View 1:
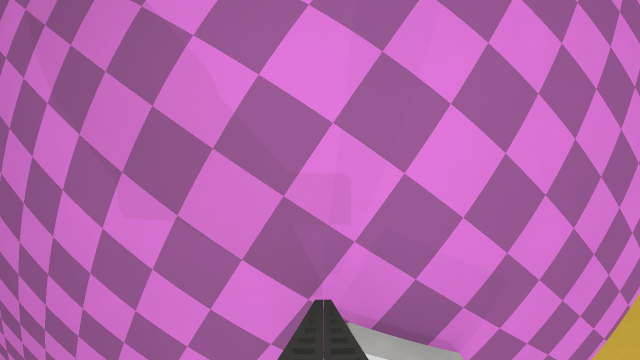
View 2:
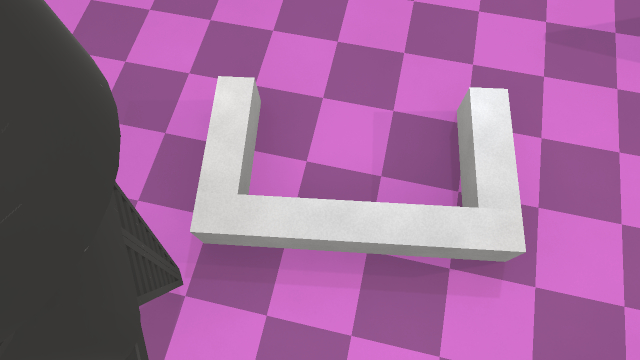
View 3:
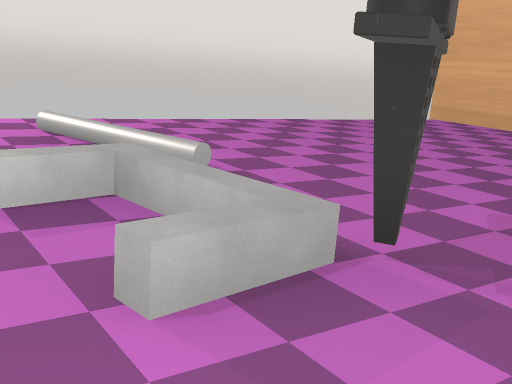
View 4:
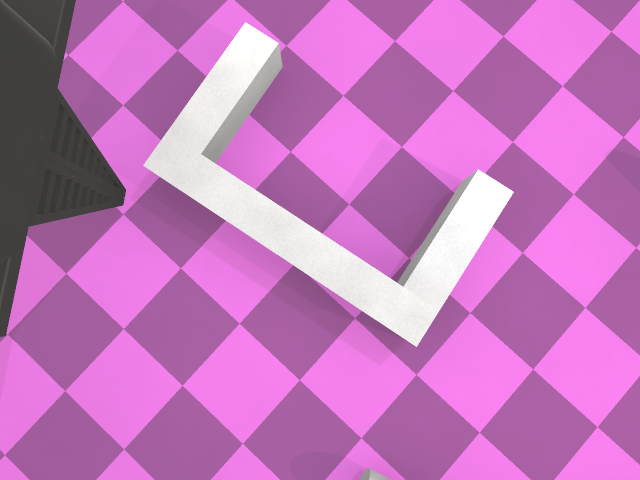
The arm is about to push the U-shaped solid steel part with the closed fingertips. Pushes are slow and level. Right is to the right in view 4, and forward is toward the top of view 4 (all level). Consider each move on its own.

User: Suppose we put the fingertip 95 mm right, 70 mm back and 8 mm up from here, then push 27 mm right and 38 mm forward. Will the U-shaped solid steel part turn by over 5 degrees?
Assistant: Yes.

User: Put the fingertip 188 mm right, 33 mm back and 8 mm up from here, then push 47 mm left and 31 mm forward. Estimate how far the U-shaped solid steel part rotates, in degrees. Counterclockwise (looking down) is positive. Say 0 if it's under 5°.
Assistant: 10

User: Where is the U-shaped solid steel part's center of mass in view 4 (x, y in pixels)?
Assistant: (312, 206)
